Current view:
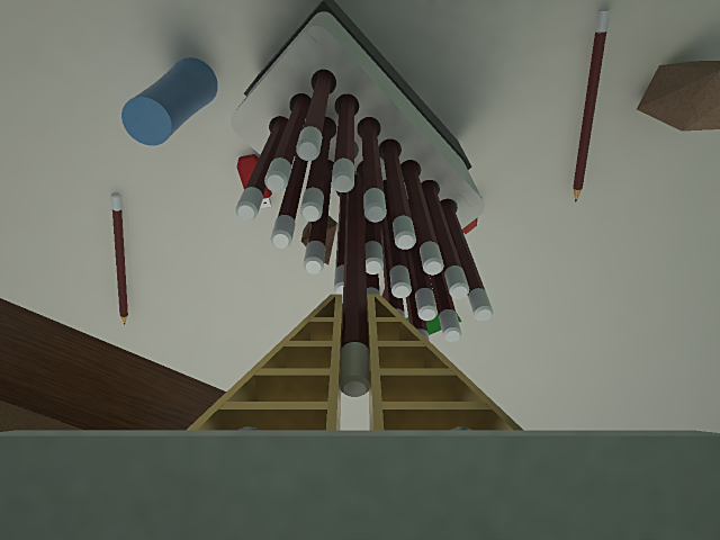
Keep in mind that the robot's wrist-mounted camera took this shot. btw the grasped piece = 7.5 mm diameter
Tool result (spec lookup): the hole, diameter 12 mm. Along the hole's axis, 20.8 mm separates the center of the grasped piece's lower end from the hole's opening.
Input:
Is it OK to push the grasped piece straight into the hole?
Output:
No. Move the grasped piece 0.41 cm left and 0.29 cm closer to the camera. Then push it straight in.
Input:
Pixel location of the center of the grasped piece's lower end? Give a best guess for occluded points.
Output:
(354, 171)
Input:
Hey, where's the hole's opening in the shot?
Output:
(346, 149)
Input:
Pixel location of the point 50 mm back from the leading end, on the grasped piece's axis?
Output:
(354, 220)
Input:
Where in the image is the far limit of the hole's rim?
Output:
(346, 161)
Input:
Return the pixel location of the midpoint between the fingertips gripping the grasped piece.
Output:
(354, 308)
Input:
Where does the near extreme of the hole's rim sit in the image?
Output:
(347, 138)
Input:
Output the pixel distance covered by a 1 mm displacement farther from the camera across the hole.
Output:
1.9
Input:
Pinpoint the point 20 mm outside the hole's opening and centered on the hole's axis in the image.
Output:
(346, 164)
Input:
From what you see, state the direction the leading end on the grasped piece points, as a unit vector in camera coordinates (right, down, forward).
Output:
[0.00, -0.55, 0.83]
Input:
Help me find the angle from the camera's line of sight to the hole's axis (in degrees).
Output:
20°
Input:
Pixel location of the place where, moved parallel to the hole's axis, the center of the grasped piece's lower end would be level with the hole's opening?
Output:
(354, 155)
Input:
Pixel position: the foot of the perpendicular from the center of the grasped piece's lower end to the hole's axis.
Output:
(346, 165)
